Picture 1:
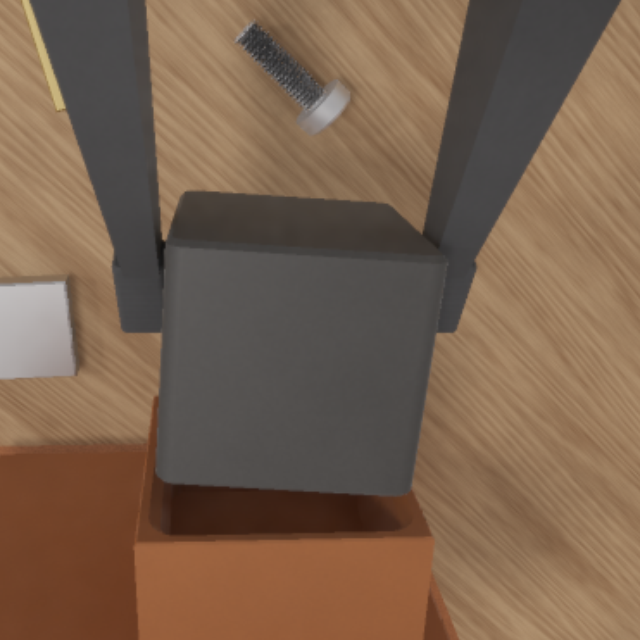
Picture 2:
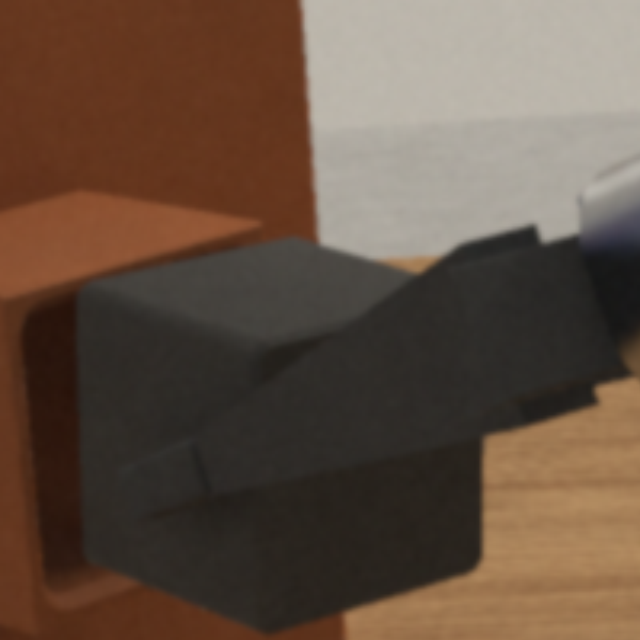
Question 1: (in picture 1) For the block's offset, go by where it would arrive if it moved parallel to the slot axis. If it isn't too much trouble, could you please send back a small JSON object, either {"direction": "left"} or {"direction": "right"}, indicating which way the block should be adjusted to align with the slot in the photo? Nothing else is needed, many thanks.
{"direction": "left"}

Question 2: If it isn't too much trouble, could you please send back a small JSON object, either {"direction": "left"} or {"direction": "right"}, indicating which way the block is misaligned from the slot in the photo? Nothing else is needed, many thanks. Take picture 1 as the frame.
{"direction": "right"}

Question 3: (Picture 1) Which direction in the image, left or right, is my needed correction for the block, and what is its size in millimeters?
Left, 0.6 mm

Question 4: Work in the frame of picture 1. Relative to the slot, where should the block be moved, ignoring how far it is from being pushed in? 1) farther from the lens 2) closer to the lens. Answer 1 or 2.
1

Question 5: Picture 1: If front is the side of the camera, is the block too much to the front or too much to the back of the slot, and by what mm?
Too much to the front, 5.8 mm.

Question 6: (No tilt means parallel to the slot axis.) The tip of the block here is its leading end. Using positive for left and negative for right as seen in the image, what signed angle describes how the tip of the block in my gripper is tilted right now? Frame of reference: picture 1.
3.6°

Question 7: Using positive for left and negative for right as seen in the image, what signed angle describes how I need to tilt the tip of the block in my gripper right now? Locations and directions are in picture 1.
-3.6°

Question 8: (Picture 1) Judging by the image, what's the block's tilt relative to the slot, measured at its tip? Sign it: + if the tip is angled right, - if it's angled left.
-3.6°

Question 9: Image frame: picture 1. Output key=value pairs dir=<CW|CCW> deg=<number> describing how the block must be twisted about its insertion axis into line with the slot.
dir=CCW deg=1.7

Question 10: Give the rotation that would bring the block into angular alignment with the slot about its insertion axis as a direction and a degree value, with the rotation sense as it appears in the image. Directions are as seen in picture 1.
anticlockwise 1.7 deg

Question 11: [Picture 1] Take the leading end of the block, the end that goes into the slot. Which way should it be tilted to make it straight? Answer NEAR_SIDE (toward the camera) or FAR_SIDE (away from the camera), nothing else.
FAR_SIDE

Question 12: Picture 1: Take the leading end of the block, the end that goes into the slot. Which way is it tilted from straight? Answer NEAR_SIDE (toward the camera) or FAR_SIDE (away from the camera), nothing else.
NEAR_SIDE

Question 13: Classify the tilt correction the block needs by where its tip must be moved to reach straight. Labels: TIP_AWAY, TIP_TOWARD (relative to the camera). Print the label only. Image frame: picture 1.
TIP_AWAY
